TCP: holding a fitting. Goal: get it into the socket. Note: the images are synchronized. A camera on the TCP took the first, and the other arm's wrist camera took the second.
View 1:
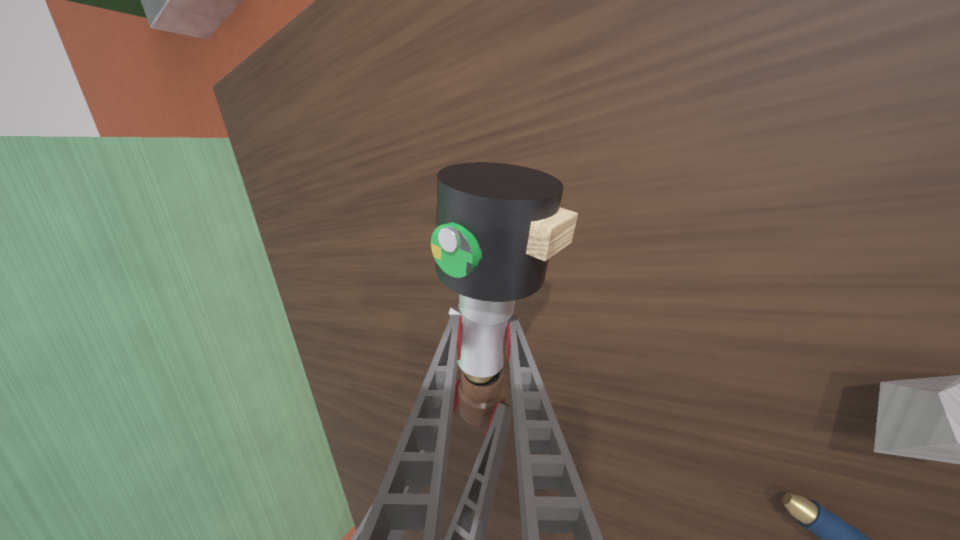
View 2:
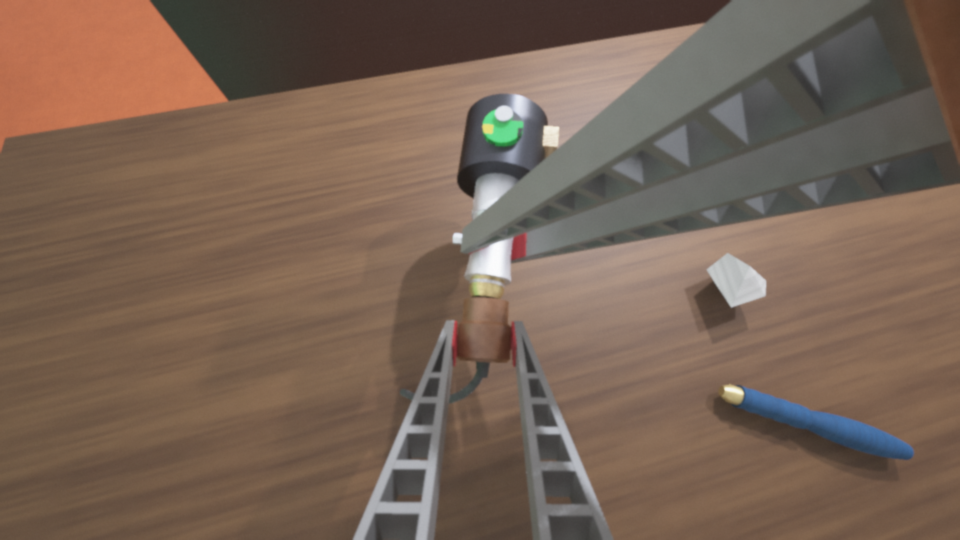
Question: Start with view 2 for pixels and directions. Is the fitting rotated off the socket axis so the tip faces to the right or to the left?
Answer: left

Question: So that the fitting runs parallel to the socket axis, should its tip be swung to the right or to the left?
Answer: right

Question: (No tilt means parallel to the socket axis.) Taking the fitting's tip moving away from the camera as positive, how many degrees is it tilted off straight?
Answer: -2°

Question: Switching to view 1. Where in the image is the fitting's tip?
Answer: (478, 372)

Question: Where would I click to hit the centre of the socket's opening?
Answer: (482, 371)

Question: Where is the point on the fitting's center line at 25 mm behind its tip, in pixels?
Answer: (483, 327)

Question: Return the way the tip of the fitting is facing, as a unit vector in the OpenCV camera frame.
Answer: [-0.08, 0.86, 0.51]

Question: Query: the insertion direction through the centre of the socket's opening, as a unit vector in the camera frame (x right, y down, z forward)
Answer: [0.00, 0.86, 0.51]

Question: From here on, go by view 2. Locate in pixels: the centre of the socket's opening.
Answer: (486, 301)

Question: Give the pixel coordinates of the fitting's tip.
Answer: (485, 298)

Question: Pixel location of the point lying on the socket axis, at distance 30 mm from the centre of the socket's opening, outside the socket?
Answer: (490, 232)

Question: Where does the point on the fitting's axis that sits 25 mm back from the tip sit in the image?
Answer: (492, 241)

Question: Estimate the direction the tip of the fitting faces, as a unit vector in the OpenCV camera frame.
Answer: [-0.13, 0.96, -0.27]

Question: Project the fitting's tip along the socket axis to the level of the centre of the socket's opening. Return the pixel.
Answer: (485, 300)

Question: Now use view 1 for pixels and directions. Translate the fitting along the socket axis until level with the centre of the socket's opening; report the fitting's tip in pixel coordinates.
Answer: (478, 374)
